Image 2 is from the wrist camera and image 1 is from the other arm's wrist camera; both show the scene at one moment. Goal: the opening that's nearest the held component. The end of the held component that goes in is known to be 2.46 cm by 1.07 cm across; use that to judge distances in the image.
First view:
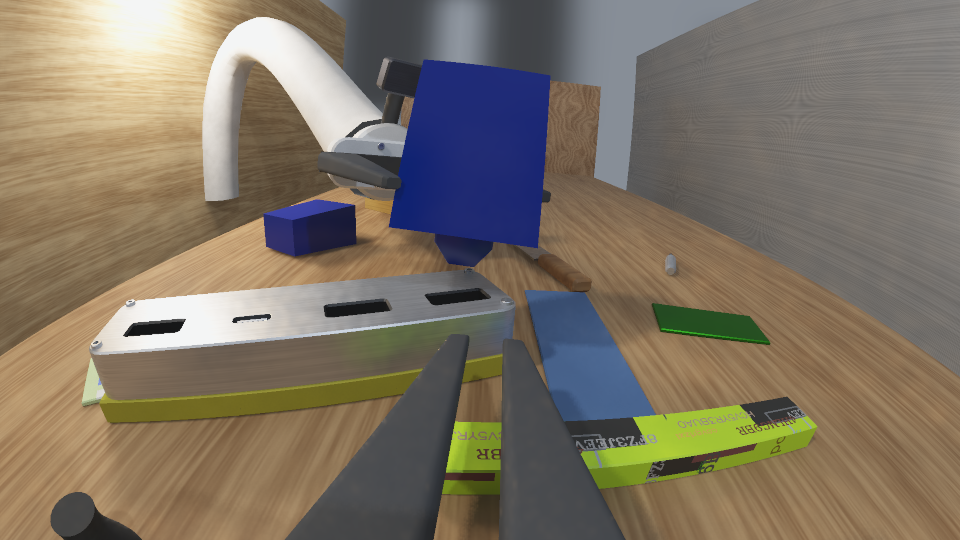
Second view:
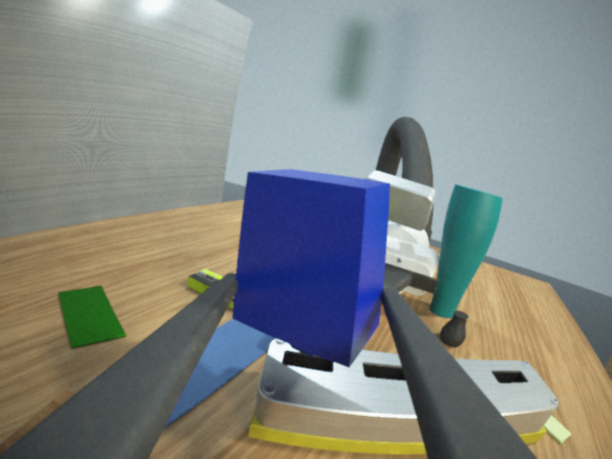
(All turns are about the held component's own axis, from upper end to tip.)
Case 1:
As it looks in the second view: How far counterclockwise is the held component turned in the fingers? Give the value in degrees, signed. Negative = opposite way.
-27
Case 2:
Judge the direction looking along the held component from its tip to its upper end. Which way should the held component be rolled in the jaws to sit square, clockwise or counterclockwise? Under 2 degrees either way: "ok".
Clockwise
